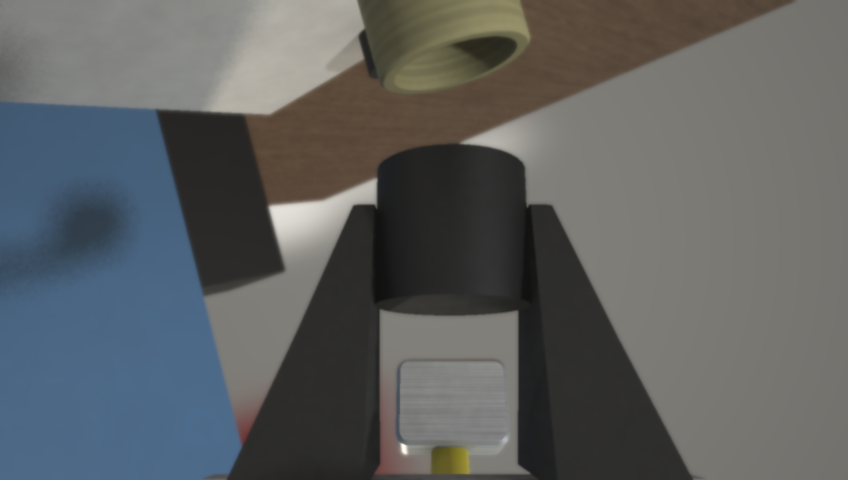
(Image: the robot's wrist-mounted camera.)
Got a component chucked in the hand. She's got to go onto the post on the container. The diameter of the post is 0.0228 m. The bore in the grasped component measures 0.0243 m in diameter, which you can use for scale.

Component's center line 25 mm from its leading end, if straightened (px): (485, 295)
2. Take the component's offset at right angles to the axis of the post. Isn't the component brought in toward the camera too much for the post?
No
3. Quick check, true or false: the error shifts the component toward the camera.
False
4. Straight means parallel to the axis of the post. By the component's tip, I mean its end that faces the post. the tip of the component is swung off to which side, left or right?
right
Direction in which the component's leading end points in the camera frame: [0.00, -0.97, 0.24]
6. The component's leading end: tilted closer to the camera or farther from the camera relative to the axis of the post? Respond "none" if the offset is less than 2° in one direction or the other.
Farther
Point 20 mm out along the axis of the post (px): (492, 195)
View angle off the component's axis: 70.0°
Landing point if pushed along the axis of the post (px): (436, 120)
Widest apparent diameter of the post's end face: 150 px
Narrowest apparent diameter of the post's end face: 45 px
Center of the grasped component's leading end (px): (450, 171)
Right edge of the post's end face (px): (527, 42)
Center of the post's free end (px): (455, 65)
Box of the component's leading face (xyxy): [377, 143, 525, 194]
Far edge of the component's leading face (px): (455, 193)
